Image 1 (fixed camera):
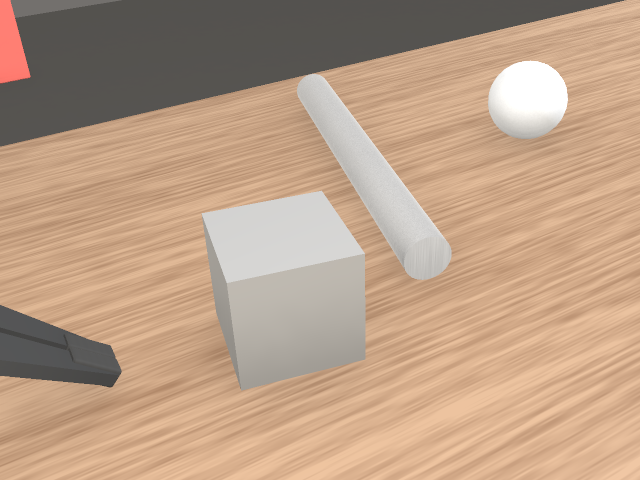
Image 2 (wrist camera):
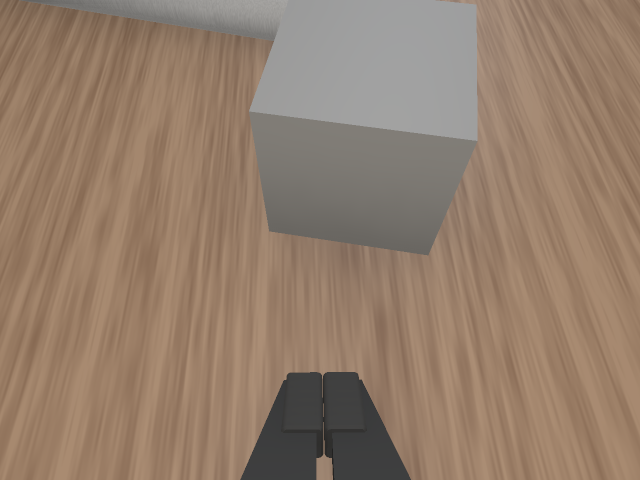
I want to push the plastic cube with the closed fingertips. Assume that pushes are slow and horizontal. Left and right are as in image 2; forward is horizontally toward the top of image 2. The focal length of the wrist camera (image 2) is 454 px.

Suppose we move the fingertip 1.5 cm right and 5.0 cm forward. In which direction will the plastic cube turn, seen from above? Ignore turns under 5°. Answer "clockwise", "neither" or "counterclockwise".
counterclockwise

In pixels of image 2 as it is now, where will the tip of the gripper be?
(375, 208)

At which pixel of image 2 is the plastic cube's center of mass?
(364, 127)

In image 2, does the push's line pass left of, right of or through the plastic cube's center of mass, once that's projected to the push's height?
Right of it
